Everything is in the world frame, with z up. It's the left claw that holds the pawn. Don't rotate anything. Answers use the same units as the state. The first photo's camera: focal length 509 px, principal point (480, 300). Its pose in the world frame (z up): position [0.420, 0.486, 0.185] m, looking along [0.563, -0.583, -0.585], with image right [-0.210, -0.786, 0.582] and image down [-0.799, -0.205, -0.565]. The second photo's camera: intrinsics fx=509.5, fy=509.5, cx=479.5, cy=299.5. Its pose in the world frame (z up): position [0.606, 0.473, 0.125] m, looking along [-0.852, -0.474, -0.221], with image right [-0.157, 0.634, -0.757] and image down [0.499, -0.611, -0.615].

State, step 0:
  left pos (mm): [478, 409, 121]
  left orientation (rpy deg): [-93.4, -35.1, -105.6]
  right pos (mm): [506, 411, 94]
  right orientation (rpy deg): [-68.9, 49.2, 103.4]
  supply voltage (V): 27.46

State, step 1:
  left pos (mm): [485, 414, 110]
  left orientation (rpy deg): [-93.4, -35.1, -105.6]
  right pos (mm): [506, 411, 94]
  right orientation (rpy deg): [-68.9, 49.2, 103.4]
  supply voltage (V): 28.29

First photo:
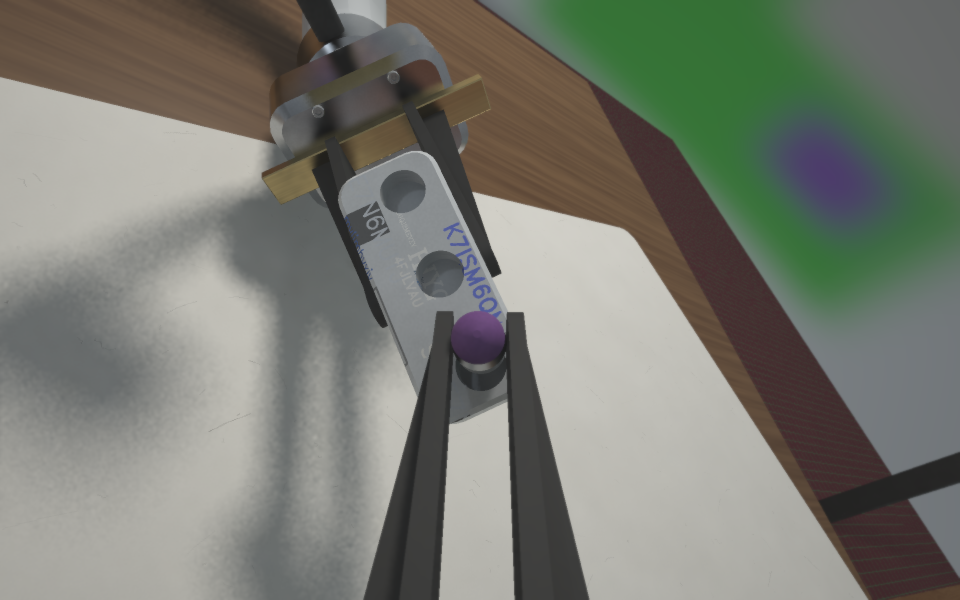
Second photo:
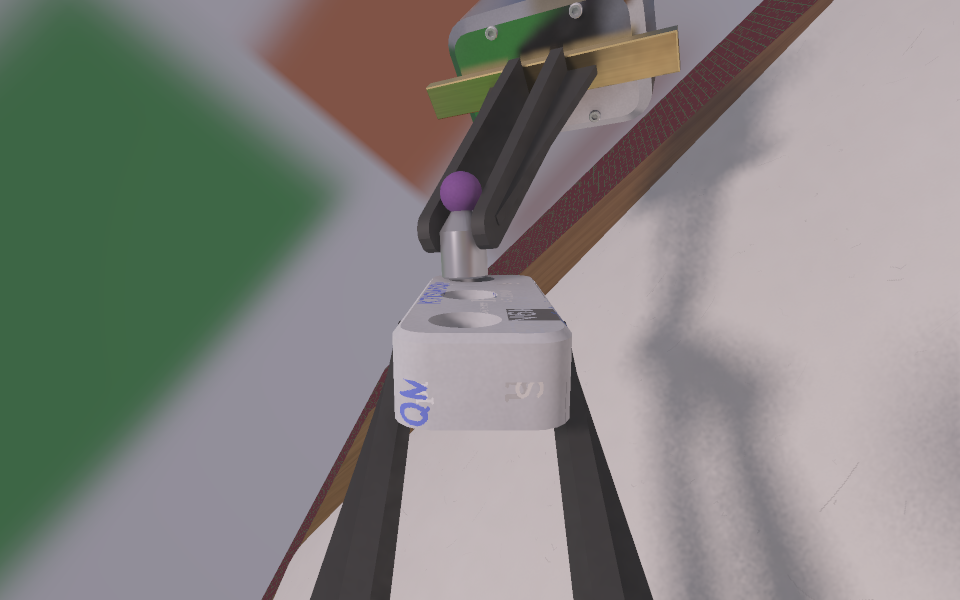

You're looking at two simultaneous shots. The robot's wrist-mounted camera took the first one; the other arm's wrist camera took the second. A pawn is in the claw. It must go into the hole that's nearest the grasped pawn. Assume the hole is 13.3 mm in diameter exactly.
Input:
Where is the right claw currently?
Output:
[506, 411, 94]
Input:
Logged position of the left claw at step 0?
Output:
[478, 409, 121]
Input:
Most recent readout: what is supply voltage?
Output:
28.29 V
